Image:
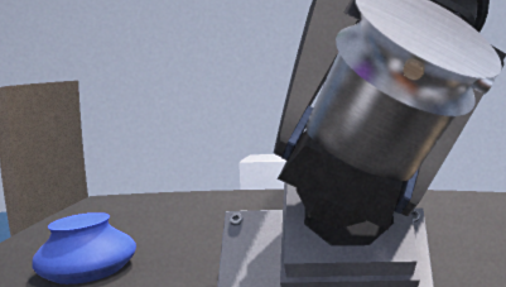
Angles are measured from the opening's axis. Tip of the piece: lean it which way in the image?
Right
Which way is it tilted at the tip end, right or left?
left
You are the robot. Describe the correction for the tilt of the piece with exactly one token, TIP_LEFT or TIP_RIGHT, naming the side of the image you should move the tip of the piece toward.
TIP_RIGHT
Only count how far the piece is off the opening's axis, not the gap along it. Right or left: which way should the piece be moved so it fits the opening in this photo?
right
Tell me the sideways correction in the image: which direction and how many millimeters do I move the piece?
Right, 5.1 mm
